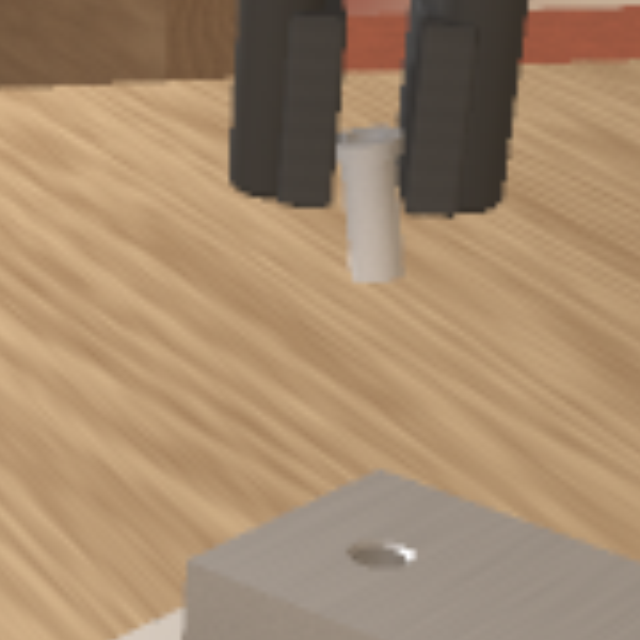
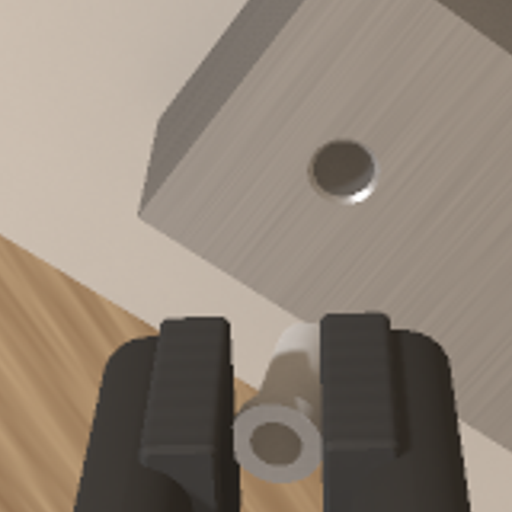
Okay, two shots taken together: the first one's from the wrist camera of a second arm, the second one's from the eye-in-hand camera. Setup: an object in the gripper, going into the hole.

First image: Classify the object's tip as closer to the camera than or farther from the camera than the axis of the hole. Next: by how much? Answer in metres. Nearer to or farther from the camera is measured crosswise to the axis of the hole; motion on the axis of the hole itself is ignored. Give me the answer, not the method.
0.0020 m closer
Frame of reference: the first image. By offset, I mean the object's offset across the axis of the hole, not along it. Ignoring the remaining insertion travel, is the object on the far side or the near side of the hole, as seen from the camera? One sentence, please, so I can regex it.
It is on the near side.
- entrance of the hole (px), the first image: (380, 554)
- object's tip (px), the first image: (377, 275)
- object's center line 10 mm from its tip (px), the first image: (370, 190)
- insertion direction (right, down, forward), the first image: [-0.07, 0.83, 0.55]
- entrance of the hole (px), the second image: (343, 171)
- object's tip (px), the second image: (309, 350)
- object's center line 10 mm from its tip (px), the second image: (289, 406)
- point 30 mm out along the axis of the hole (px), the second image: (349, 299)
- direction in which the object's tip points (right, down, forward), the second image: [0.15, -0.46, 0.87]
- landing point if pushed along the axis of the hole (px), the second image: (309, 184)
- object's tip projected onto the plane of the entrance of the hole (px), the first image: (349, 557)
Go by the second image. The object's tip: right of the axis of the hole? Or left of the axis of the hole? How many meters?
0.0041 m left
